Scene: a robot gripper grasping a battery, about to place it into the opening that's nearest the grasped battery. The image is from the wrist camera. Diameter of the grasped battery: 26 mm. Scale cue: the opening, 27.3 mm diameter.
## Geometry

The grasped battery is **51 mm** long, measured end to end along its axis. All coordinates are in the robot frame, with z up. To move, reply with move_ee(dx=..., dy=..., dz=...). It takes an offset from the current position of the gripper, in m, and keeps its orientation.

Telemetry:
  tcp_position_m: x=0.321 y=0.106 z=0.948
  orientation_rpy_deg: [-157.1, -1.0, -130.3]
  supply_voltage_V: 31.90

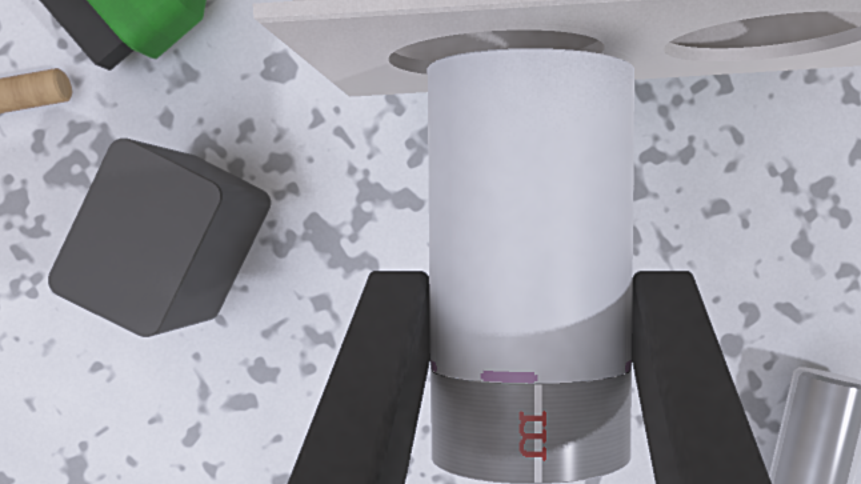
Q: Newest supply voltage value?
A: 31.90 V
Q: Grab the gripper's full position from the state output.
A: x=0.321 y=0.106 z=0.948
